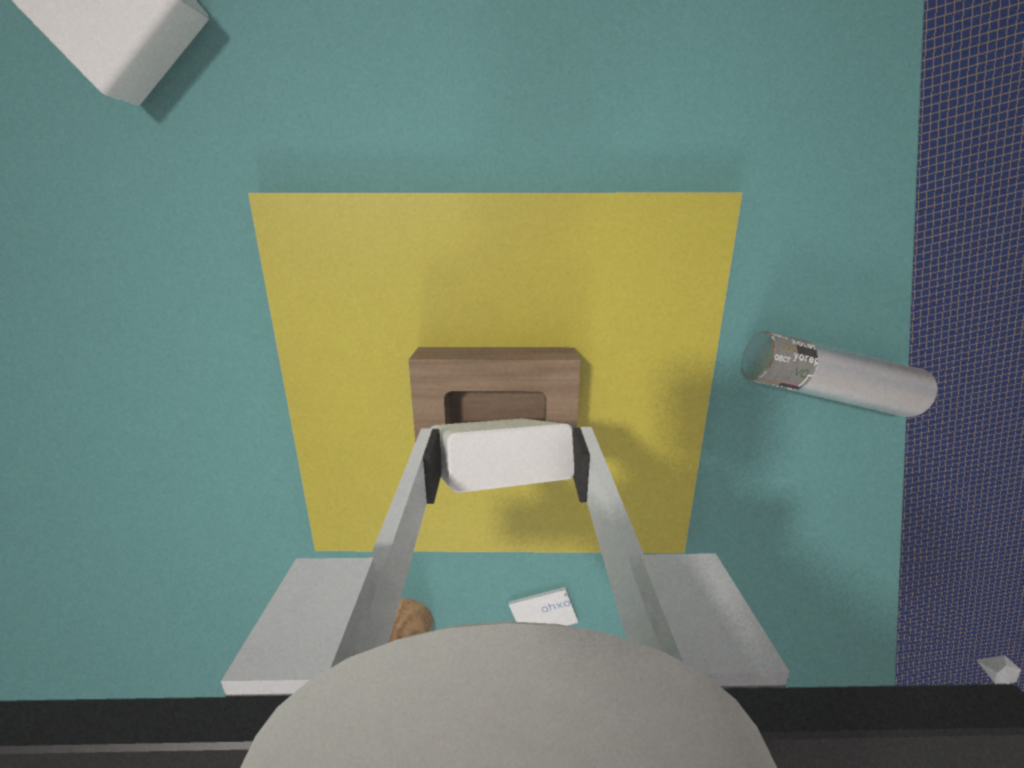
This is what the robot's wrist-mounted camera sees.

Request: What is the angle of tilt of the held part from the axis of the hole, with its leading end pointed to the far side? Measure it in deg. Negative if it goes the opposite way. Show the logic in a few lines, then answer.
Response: Leading end at (481, 443)
30 mm back along its center line: (503, 452)
If it were straight, that would be at (473, 488)
The difference has a component of 33.6 px to the near side
At about 2.79 px/mm, that's 33.6 / 2.79 = 12.0 mm
Its rear end leans asin(12.0 / 30) = 24° that way, so its leading end points to the far side
So: +24
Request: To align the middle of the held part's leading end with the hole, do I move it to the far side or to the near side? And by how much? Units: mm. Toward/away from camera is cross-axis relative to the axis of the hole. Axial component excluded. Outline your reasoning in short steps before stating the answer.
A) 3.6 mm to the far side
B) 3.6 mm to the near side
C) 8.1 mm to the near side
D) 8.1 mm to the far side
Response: Leading end at (481, 443), hole at (495, 413)
Gap along the axis ≈ 11.4 mm
Pushed straight in, it lands at (483, 430)
Its miss has a component of 18.5 px to the far side
Scale that way ≈ 2.28 px/mm
Offset = 18.5 / 2.28 = 8.1 mm
So: C
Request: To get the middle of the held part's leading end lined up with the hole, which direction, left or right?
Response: Right
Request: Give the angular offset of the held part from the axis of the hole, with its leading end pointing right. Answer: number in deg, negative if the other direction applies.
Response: -15
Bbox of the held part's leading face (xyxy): [430, 419, 528, 469]
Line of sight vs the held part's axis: 15 degrees
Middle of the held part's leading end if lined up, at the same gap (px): (494, 425)
